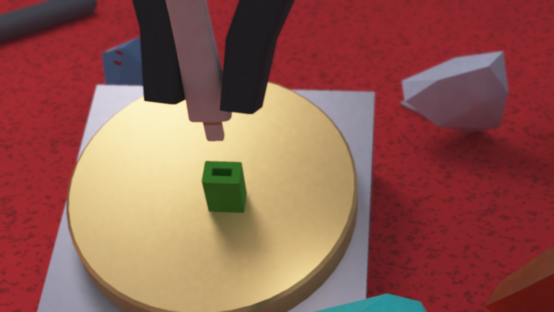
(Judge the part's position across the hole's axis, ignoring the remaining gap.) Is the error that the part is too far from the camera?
Yes
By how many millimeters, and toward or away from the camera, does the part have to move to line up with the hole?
1.9 mm toward the camera.
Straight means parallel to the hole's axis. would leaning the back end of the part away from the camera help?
no
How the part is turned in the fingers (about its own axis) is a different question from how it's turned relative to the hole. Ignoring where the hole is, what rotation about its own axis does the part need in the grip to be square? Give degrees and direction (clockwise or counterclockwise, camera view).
9° clockwise
